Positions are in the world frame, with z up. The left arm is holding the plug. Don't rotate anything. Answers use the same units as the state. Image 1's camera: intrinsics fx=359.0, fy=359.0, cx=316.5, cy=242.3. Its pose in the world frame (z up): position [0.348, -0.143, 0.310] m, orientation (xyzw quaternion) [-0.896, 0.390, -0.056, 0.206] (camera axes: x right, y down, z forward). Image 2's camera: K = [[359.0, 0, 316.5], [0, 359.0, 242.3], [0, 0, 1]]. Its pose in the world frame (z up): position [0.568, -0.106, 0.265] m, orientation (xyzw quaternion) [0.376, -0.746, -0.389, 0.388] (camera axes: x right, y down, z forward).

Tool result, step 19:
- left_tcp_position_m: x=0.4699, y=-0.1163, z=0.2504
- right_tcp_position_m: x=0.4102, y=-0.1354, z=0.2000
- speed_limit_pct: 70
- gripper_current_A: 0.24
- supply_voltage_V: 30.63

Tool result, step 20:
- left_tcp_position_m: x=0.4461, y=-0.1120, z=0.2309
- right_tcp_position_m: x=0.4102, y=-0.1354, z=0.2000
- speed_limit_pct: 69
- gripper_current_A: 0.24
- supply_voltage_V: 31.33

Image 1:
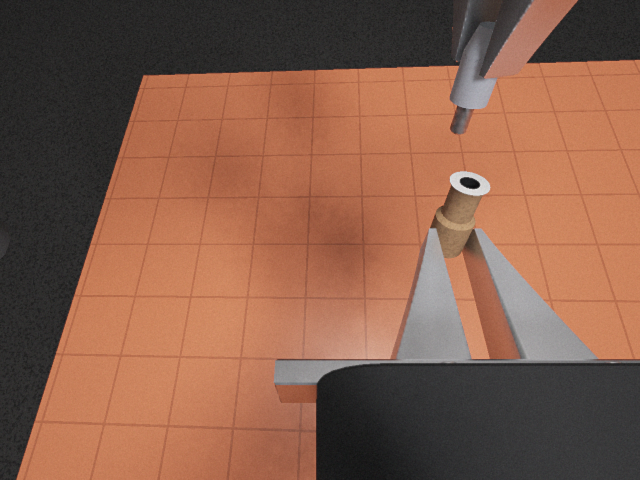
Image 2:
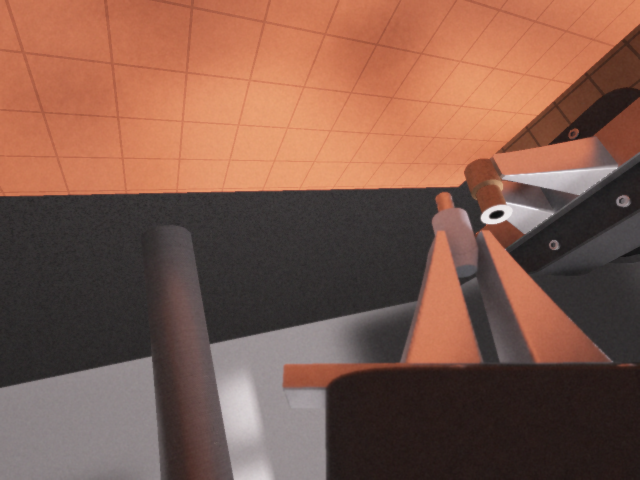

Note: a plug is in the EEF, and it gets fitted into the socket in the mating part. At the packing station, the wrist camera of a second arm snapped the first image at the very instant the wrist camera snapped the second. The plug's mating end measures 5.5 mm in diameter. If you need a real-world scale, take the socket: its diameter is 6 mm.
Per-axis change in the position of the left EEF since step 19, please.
x=-0.0238, y=0.0043, z=-0.0195
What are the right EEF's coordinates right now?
x=0.4102, y=-0.1354, z=0.2000
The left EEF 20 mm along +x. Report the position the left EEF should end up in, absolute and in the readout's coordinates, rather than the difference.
x=0.4661, y=-0.1120, z=0.2309
